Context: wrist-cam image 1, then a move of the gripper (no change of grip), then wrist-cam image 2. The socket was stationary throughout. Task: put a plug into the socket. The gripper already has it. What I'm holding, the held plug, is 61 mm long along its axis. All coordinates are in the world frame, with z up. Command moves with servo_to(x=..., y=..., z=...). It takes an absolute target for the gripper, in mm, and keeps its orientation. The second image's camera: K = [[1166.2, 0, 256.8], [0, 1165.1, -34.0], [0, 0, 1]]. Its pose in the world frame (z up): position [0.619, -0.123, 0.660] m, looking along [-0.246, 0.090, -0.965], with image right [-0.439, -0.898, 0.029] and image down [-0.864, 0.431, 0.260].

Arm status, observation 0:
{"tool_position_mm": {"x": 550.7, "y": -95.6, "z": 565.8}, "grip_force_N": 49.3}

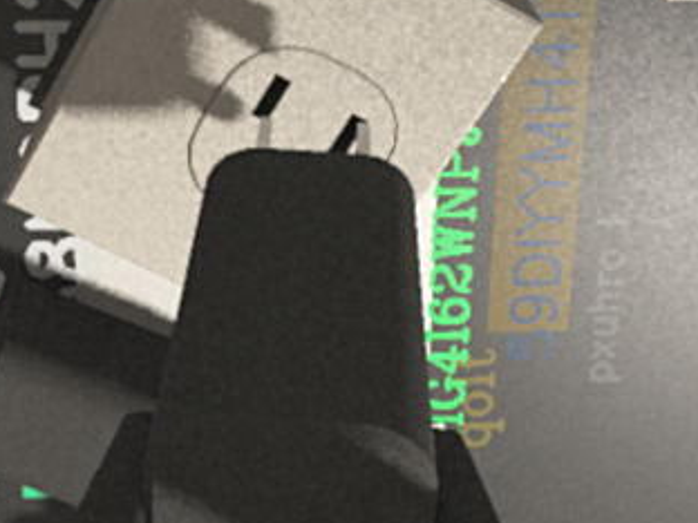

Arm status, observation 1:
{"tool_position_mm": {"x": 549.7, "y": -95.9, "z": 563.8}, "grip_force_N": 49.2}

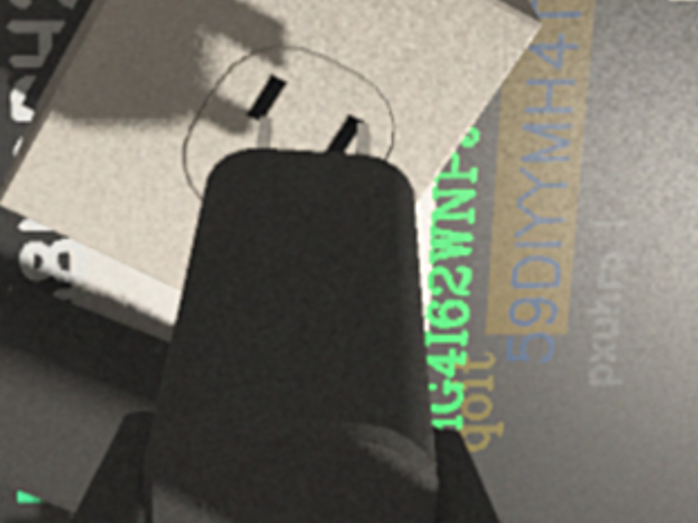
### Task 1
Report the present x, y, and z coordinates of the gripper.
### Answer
{"x": 549.7, "y": -95.9, "z": 563.8}
